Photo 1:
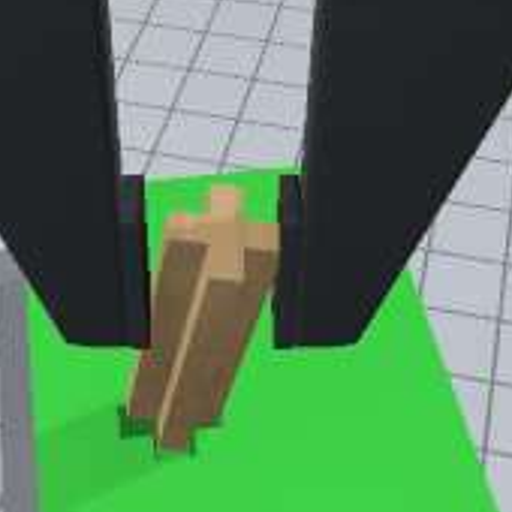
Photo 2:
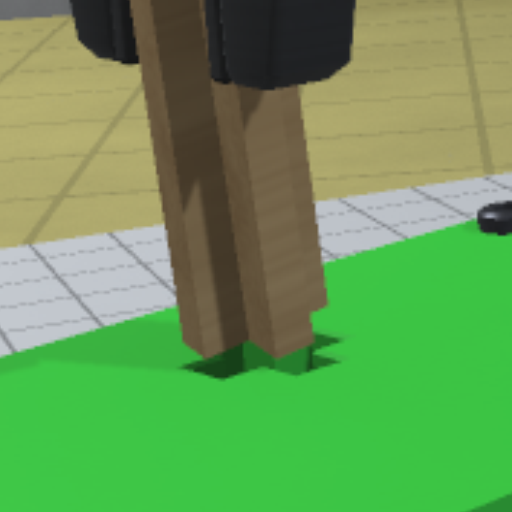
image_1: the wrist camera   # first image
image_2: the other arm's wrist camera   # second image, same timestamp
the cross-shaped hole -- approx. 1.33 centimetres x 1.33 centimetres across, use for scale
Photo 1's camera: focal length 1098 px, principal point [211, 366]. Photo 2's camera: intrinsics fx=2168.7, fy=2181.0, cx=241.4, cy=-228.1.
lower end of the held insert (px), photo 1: [172, 409]
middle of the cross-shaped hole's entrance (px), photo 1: [171, 414]
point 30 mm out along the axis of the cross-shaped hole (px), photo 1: [164, 253]
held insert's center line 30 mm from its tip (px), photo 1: [211, 279]
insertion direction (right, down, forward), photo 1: [0.00, 0.63, 0.78]
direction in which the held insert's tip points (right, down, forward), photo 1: [-0.17, 0.49, 0.85]
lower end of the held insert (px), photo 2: [256, 324]
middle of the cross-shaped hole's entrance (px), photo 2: [267, 351]
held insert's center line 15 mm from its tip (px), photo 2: [231, 152]
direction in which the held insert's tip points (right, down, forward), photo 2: [0.13, 0.96, 0.24]
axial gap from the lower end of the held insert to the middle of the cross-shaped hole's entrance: 2.5 mm
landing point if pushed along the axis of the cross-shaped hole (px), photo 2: [259, 354]
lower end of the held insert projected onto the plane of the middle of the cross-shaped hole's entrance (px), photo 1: [172, 420]

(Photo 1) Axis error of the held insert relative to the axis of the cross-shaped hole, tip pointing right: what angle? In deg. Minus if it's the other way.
-9

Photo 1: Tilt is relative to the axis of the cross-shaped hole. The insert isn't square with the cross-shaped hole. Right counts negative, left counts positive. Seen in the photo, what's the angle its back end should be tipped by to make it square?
9°

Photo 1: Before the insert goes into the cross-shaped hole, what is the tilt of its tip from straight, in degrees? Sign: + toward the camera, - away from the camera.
-10°

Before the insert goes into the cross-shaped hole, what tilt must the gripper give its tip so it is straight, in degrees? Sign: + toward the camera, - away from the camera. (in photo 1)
+10°

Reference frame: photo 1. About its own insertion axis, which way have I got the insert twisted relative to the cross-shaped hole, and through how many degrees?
Clockwise, through 9 degrees.

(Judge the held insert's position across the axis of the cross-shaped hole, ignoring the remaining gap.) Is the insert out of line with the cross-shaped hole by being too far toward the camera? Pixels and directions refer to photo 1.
Yes

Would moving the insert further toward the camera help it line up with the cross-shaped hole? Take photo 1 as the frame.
No

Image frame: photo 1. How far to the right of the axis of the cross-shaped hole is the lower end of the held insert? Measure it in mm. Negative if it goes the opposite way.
+0.1

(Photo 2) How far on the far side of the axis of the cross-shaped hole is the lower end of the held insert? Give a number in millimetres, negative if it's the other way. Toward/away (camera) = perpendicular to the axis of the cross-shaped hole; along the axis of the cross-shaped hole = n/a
-0.6
